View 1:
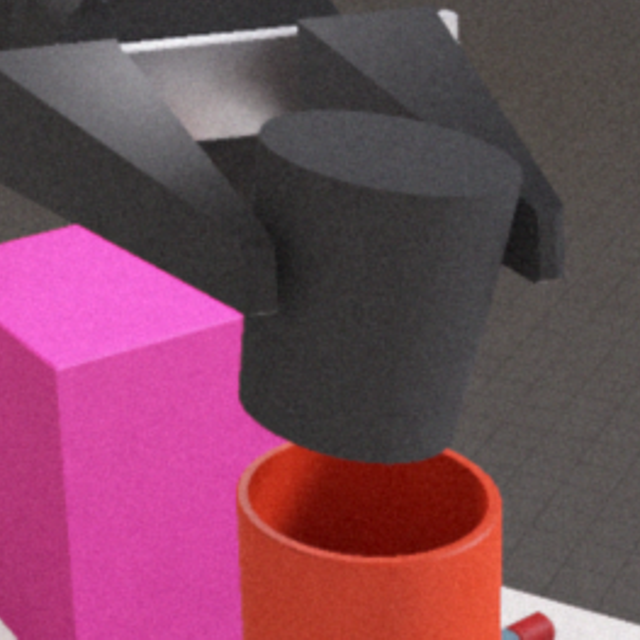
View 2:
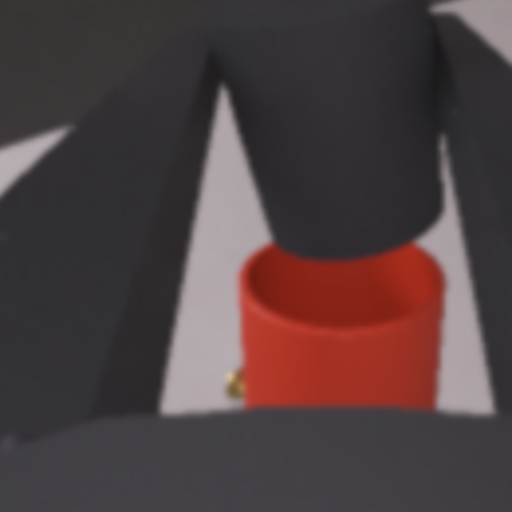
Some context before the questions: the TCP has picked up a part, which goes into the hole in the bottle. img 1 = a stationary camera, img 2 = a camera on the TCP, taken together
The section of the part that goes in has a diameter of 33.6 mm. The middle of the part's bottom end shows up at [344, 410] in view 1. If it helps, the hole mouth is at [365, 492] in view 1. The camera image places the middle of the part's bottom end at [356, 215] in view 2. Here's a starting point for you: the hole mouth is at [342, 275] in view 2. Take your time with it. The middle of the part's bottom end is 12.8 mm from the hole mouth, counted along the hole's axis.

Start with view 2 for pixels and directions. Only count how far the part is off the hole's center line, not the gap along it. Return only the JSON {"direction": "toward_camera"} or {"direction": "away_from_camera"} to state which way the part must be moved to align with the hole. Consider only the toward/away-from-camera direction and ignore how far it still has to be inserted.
{"direction": "away_from_camera"}
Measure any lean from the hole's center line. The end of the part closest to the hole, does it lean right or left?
It leans right.
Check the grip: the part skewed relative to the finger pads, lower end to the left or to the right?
right
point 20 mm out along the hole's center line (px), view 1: [362, 368]
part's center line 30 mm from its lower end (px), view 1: [377, 216]
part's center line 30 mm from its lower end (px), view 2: [326, 51]
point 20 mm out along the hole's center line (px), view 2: [343, 174]
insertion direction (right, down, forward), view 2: [0.00, 0.95, 0.31]
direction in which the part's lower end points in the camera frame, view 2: [0.18, 0.94, 0.30]
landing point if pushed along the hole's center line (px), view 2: [355, 279]
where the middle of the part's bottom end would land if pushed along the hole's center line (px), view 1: [346, 489]
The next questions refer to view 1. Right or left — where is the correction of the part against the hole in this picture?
Right
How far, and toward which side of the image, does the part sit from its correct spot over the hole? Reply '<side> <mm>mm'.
left 3mm
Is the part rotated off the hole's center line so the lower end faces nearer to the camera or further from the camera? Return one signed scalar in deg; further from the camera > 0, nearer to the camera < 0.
-3
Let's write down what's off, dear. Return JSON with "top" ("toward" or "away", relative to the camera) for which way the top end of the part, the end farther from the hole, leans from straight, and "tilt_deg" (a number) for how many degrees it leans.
{"top": "away", "tilt_deg": 3}
